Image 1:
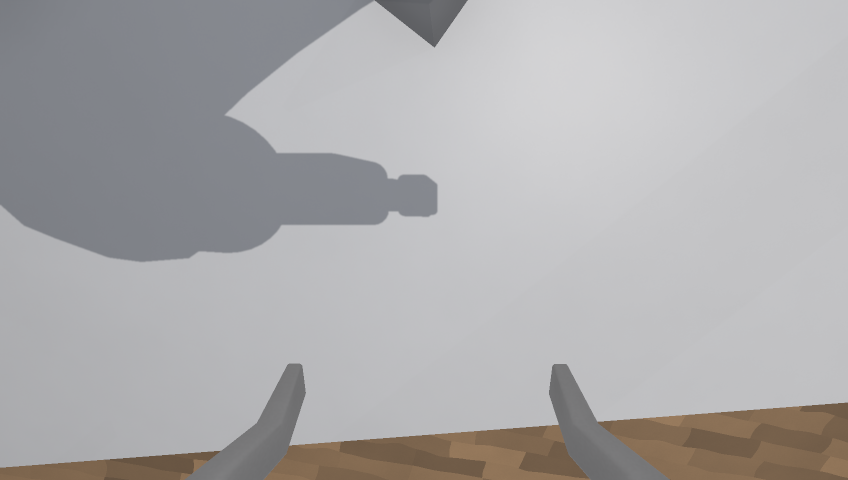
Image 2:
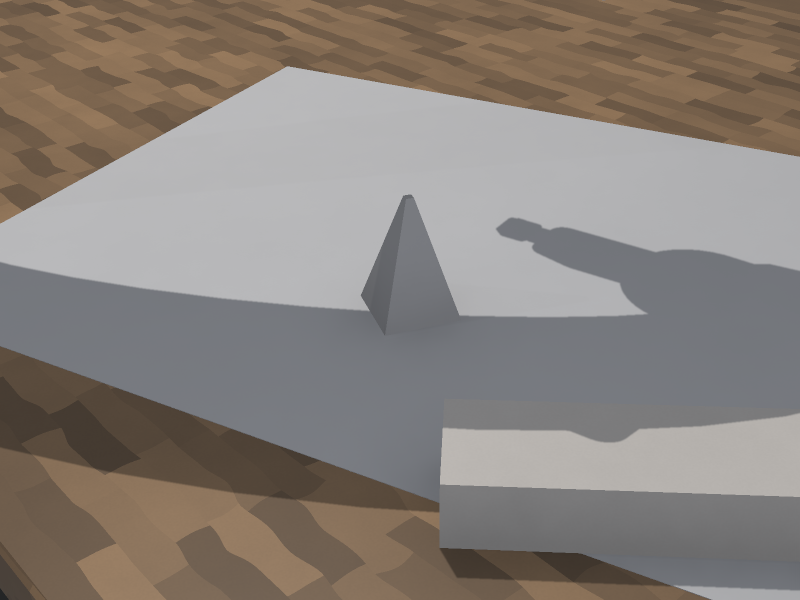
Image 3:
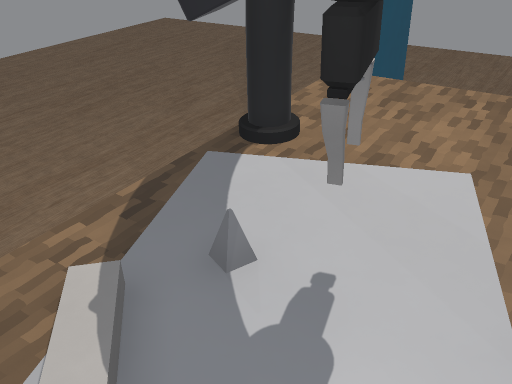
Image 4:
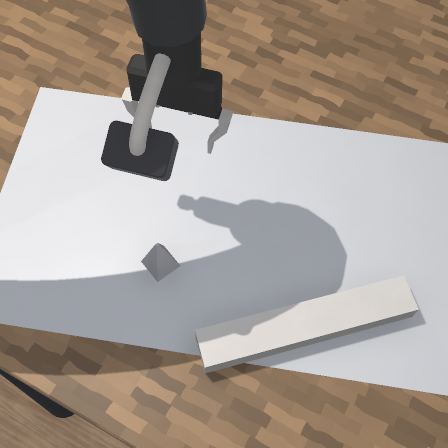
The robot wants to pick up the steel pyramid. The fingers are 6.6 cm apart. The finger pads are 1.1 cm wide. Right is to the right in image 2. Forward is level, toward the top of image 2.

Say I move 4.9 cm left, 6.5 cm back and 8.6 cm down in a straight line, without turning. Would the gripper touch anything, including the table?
No.
